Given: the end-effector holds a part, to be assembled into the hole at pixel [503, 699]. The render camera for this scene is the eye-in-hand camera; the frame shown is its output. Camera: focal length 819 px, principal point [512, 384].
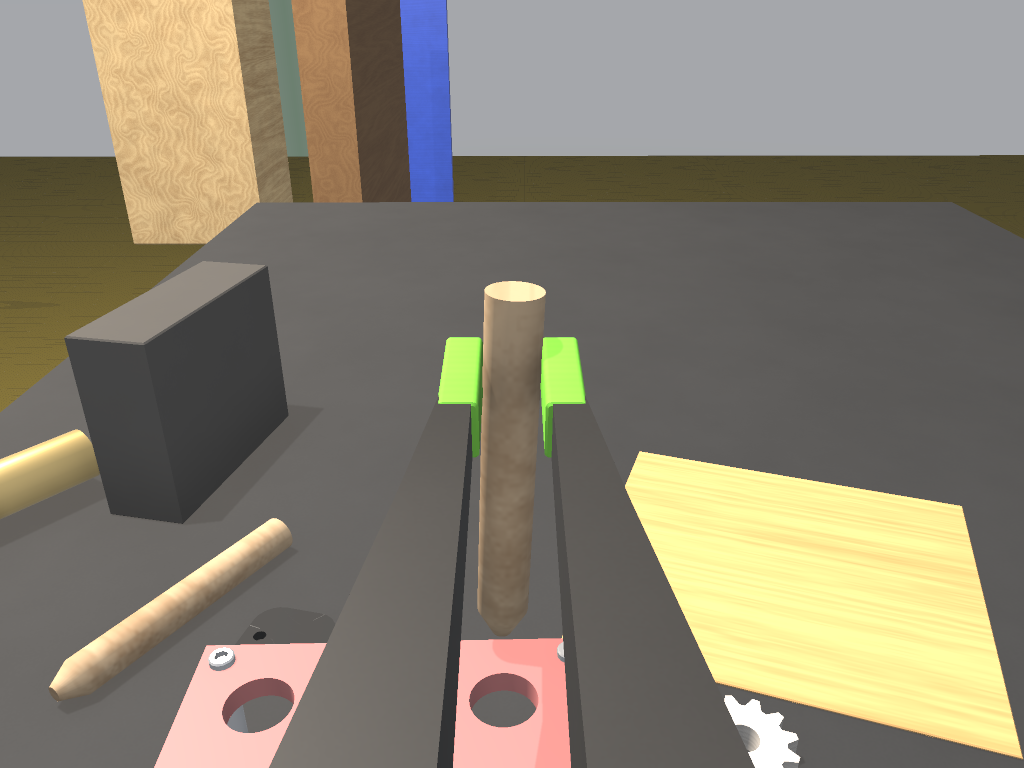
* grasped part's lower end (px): [501, 629]
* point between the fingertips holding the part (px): [511, 362]
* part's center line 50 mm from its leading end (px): [508, 452]
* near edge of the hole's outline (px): [504, 727]
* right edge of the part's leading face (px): [511, 629]
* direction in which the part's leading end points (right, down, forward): [-0.04, 0.90, 0.43]
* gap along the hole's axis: 4 mm
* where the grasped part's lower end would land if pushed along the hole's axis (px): [501, 643]
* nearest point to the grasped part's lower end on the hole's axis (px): [503, 685]
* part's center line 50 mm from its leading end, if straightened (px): [499, 453]
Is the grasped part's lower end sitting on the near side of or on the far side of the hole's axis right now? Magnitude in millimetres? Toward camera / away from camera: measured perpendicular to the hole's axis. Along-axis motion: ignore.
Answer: far side, 18 mm
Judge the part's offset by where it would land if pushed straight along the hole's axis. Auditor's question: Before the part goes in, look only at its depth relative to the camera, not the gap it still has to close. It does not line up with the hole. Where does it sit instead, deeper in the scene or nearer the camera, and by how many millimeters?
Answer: Deeper in the scene, 18 mm
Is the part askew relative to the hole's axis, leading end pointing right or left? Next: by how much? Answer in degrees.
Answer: left, 2.3 degrees
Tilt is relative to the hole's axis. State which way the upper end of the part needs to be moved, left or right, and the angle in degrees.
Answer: Left, 2.3 degrees
